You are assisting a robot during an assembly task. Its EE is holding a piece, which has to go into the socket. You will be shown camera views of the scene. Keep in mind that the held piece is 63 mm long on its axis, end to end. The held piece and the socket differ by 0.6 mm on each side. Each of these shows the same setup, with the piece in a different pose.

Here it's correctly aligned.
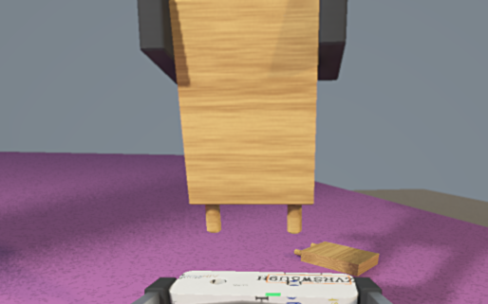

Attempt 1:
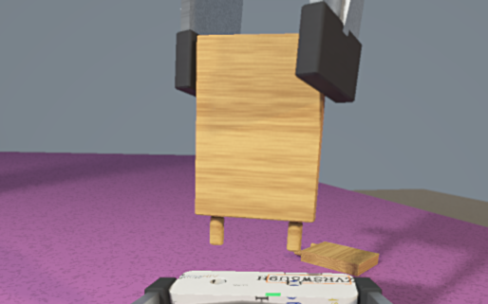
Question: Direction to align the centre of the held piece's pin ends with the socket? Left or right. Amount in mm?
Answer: right, 0.1 mm
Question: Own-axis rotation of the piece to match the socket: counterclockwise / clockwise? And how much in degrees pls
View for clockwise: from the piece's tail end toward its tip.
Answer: counterclockwise, 6 degrees
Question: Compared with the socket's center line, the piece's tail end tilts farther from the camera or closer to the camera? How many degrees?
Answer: farther, 10 degrees
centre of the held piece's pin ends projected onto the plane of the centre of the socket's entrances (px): (255, 281)

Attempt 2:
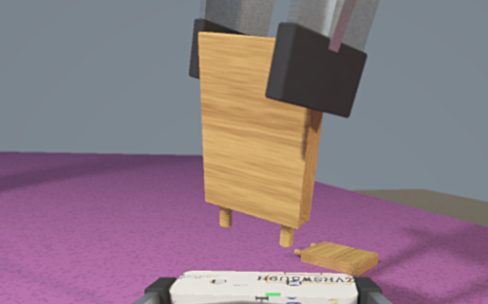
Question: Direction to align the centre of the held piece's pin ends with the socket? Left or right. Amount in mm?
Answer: left, 0.3 mm
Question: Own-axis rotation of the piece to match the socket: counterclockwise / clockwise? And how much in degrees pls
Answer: counterclockwise, 24 degrees
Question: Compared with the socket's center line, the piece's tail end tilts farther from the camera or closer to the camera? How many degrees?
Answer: closer, 12 degrees
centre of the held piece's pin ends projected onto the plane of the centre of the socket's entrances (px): (255, 265)

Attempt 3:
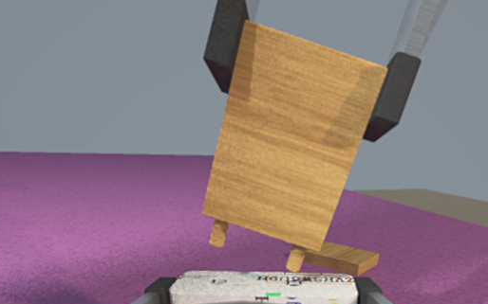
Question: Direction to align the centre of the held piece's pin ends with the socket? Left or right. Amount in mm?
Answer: right, 0.2 mm
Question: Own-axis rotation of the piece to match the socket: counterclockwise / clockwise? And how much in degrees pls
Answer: 0 degrees
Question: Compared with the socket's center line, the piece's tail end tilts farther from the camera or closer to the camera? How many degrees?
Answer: closer, 3 degrees
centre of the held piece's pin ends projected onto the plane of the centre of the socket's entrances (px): (255, 284)

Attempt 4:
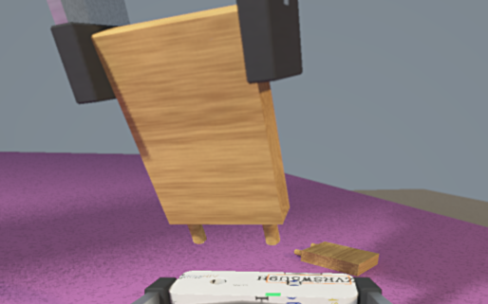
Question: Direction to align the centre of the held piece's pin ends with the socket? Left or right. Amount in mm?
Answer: right, 6.2 mm
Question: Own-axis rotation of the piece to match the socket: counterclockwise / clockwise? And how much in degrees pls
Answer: counterclockwise, 11 degrees
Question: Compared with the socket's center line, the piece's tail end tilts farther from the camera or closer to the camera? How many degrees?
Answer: closer, 18 degrees
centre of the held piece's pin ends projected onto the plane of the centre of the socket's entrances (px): (238, 280)

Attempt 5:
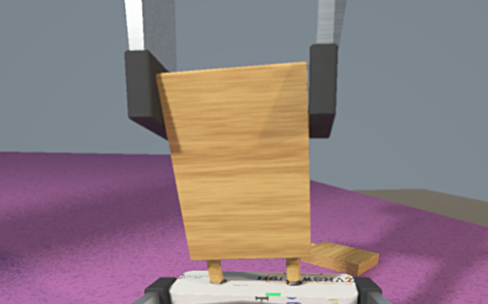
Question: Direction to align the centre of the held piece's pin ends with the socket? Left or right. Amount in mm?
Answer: right, 0.3 mm
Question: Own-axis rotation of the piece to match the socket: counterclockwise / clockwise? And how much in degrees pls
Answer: 0 degrees
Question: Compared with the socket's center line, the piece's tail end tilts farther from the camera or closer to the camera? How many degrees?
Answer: closer, 5 degrees
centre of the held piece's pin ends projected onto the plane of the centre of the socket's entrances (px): (254, 284)

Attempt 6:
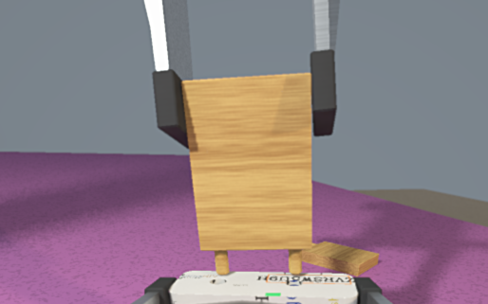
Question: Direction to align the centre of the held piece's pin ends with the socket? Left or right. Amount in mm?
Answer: left, 1.2 mm
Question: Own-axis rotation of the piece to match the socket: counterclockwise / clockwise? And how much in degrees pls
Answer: 0 degrees
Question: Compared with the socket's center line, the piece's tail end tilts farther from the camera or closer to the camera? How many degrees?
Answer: farther, 3 degrees
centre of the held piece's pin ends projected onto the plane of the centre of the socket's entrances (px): (258, 275)

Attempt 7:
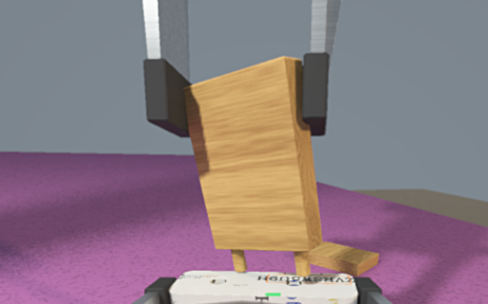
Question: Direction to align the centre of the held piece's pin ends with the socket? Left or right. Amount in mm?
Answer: left, 5.5 mm
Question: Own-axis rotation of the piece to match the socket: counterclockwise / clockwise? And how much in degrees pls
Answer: counterclockwise, 27 degrees
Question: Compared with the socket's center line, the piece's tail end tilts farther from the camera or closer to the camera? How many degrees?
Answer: farther, 1 degree
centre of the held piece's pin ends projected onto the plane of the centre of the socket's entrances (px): (271, 278)
